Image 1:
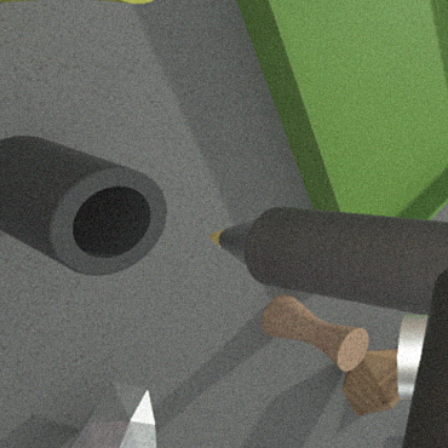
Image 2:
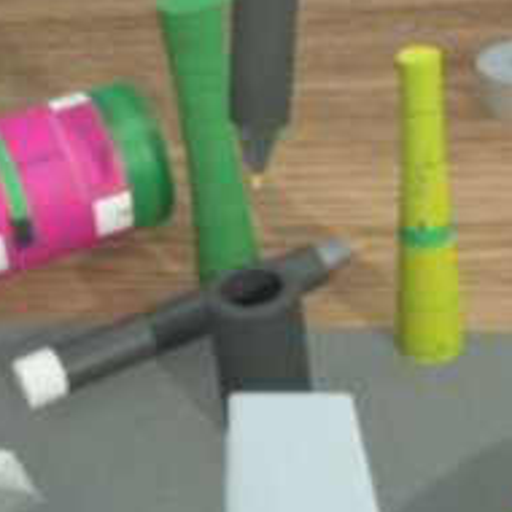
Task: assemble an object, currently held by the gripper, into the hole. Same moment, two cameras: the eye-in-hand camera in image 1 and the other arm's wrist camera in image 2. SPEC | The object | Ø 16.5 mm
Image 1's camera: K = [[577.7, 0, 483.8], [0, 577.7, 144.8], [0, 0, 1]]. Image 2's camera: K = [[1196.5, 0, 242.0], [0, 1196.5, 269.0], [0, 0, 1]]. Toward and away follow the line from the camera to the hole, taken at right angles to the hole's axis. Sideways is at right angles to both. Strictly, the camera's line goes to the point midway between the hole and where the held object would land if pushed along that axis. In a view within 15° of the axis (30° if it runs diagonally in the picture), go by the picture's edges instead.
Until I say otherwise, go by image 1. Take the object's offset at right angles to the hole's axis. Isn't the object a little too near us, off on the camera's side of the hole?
No
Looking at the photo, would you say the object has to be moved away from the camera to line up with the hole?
No
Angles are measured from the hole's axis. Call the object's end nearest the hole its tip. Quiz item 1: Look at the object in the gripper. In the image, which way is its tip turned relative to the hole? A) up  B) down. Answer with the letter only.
B
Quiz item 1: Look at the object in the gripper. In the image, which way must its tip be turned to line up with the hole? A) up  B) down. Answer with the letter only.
A
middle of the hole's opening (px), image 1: (113, 222)
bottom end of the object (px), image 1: (213, 236)
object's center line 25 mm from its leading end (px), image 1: (290, 247)
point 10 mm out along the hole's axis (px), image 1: (135, 231)
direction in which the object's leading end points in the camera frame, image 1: [-0.87, -0.01, 0.49]
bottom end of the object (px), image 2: (255, 187)
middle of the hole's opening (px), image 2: (252, 287)
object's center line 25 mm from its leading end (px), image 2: (259, 102)
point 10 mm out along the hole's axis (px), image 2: (248, 258)
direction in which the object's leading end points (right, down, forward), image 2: [-0.04, 0.83, 0.56]
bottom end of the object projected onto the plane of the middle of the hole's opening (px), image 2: (269, 292)
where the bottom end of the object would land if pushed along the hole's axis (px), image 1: (131, 203)
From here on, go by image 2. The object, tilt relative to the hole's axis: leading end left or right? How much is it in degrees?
9 degrees left
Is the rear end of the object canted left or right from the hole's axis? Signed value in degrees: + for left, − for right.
-9
